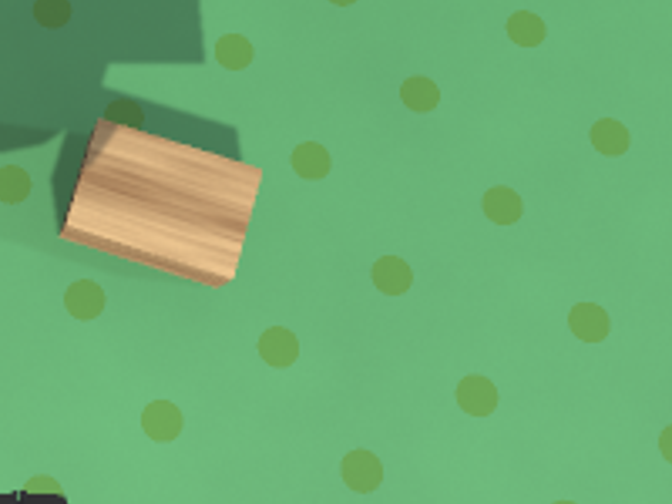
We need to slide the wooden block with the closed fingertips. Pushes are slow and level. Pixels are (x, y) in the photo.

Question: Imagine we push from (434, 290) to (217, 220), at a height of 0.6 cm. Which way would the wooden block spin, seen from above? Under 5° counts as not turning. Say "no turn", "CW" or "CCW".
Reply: no turn
